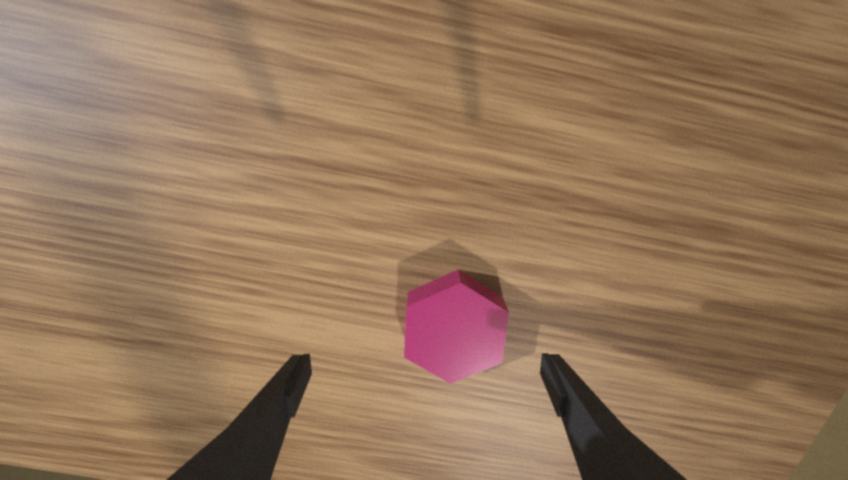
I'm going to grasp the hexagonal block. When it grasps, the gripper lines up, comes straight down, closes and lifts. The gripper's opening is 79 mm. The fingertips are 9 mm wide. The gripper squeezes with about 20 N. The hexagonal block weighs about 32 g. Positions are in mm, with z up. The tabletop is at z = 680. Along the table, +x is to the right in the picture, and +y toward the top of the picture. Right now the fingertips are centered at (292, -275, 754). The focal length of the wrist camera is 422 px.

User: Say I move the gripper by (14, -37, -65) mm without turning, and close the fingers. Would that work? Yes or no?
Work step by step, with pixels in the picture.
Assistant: Open fingertips: (377, 348) and (528, 347)
Their height above the table: 9 mm
Way in: clear.
The fingers overlap it by 7 mm from their tips.
Width at the pads: 49 mm
Once gripped, the pads press on it head-on.
Weight: about 32 g
Center of mass: (454, 327), 12 mm horizontally from the middle of where it's gripped
The pads can hold that.
Answer: Yes

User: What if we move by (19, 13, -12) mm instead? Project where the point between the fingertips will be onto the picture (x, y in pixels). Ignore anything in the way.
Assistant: (477, 313)

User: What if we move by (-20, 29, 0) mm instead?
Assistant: (363, 285)

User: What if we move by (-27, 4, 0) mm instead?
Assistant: (347, 353)

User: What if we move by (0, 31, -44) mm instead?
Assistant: (425, 236)

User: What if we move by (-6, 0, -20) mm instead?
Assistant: (409, 331)

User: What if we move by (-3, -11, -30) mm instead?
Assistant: (418, 342)

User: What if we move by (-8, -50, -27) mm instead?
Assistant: (407, 421)

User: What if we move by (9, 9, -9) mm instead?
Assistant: (451, 325)
